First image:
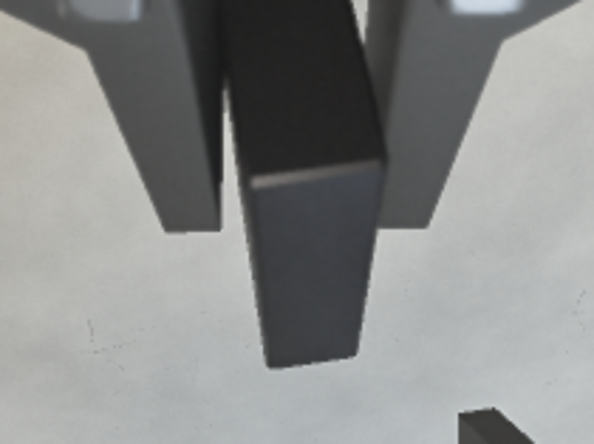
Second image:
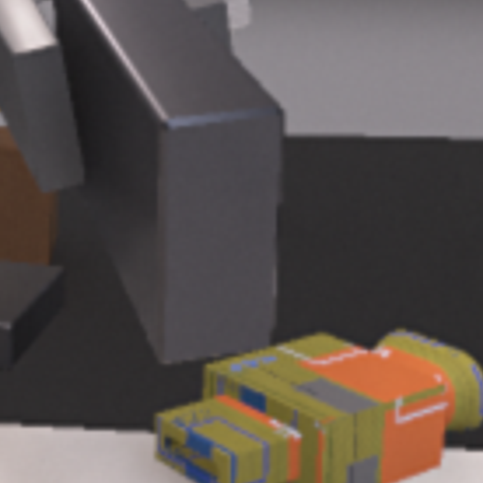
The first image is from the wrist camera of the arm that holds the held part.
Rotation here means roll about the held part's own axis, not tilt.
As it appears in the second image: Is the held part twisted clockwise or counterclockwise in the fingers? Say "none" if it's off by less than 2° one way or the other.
Clockwise

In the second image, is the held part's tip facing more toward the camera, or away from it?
Toward

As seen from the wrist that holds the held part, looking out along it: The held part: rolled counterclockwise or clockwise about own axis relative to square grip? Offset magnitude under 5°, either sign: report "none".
Counterclockwise

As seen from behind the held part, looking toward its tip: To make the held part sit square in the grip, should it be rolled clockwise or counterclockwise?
Clockwise

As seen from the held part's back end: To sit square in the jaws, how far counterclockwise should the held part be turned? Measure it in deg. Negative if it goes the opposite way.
-8
